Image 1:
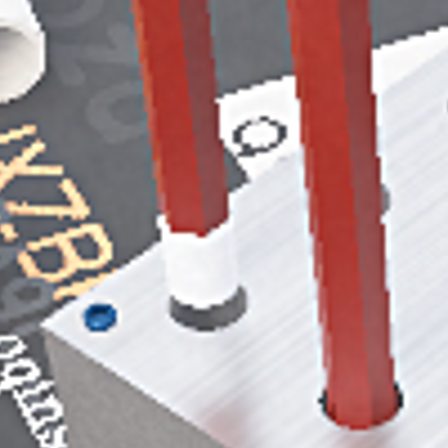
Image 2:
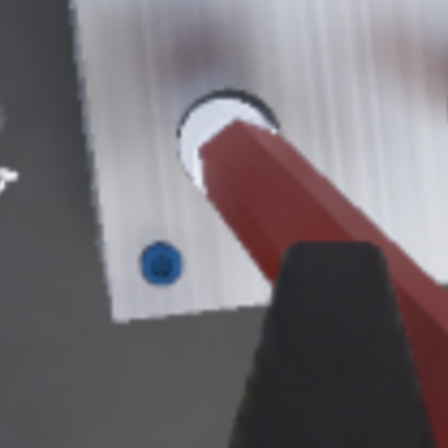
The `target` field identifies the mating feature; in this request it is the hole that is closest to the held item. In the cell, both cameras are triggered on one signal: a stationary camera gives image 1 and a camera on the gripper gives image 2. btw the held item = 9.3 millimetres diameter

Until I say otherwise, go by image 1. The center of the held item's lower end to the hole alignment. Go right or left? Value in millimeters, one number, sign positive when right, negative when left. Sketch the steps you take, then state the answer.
Leading end at (203, 287), hole at (208, 303)
Gap along the axis ≈ 2.2 mm
Pushed straight in, it lands at (205, 299)
Its miss has a component of 1.8 px left
Scale that way ≈ 7.53 px/mm
Offset = 1.8 / 7.53 = 0.2 mm
Final answer: 0.2

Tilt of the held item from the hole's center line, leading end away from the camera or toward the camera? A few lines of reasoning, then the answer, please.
If it were straight, the held item would be seen about 48° from end-on
It's seen about 46° from end-on
Its tail end leans 48 - 46 = 2° toward the camera, so its leading end points away from the camera
Final answer: Away

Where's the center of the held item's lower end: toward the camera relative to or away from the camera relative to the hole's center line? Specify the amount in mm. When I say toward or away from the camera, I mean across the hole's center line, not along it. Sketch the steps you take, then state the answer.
Leading end at (203, 287), hole at (208, 303)
Gap along the axis ≈ 2.2 mm
Pushed straight in, it lands at (205, 299)
Its miss has a component of 4.0 px away from the camera
Scale that way ≈ 5.02 px/mm
Offset = 4.0 / 5.02 = 0.8 mm
Final answer: Away, 0.8 mm
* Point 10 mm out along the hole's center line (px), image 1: (199, 246)
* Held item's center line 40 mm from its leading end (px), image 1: (175, 45)
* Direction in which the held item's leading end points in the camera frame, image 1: [-0.06, 0.62, 0.78]
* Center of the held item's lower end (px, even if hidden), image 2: (223, 143)
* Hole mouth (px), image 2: (229, 141)
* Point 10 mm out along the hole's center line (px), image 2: (239, 157)
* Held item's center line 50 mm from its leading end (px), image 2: (310, 242)
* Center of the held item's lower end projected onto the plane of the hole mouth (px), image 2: (221, 139)
